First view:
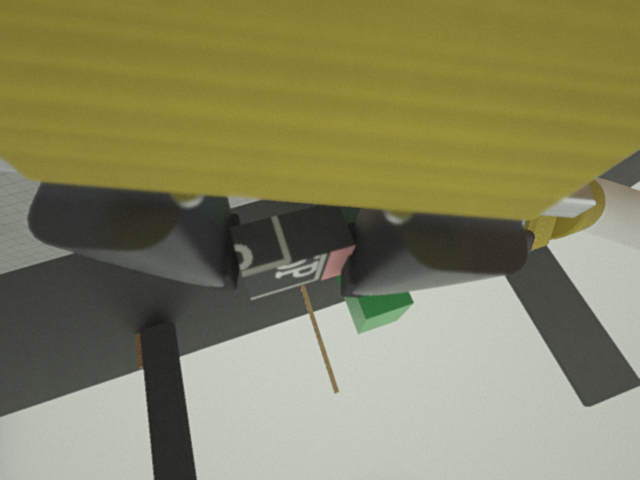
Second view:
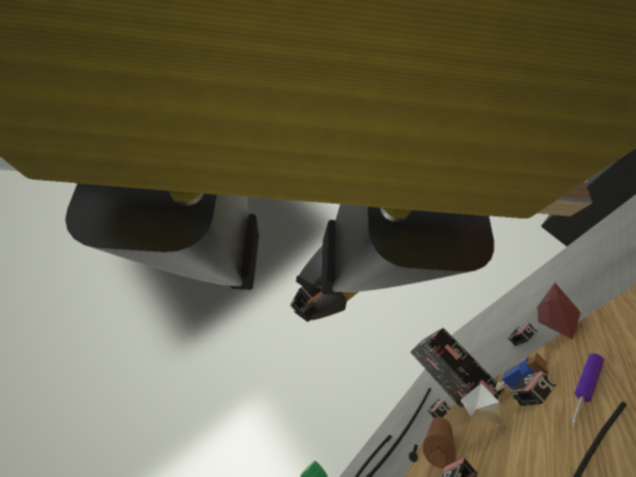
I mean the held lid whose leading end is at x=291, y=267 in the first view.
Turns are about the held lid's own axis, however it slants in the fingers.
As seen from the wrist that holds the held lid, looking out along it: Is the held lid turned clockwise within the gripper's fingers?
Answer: No
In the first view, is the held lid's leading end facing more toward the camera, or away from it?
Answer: Away
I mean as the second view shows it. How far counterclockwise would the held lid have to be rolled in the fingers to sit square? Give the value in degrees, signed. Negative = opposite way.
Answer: 20.7
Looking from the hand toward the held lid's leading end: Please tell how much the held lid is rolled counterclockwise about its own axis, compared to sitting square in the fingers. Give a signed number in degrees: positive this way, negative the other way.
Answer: 20.7
